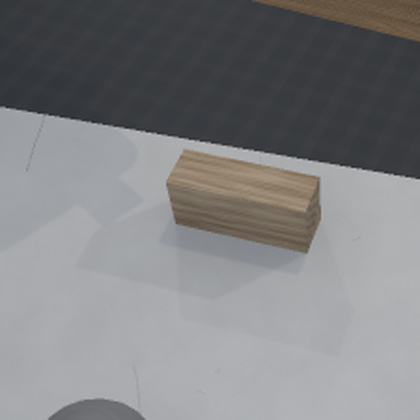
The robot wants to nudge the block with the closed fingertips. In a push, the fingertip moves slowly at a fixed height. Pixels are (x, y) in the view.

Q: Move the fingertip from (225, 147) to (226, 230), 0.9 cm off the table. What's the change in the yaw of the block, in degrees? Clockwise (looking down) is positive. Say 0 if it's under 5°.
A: -55
